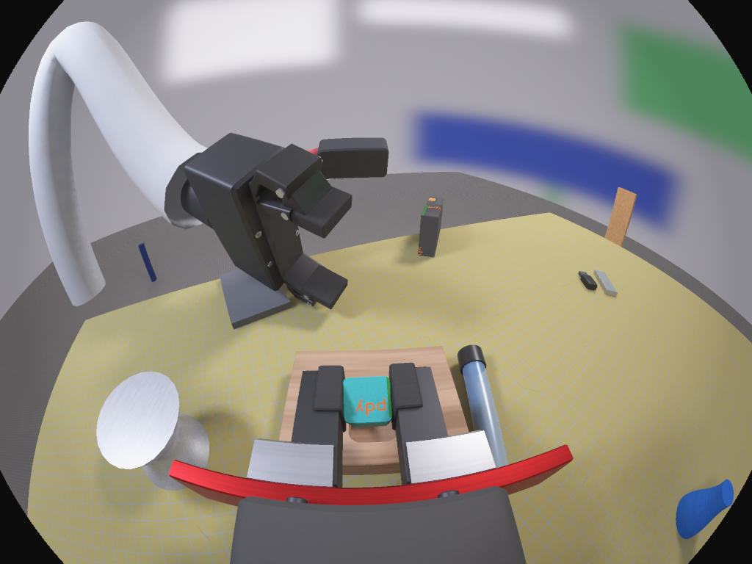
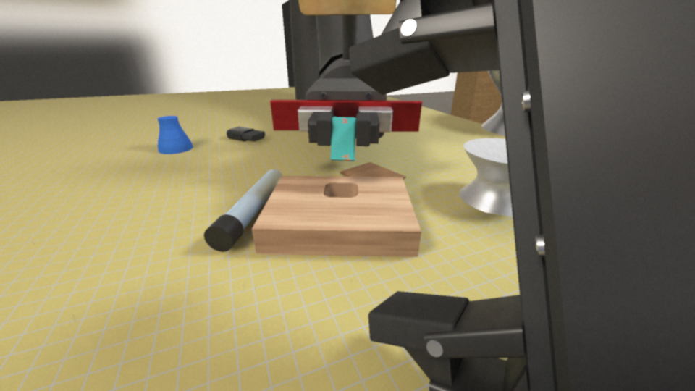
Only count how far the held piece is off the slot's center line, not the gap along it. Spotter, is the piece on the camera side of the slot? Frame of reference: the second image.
No
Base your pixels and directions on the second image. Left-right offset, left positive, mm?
-1 mm
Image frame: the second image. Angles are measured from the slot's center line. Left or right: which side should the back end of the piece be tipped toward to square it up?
Left
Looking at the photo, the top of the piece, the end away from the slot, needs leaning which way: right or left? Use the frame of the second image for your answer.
left
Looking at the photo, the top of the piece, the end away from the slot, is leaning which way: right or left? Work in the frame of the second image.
right
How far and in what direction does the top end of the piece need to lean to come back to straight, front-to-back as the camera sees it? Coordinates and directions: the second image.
23° toward the camera
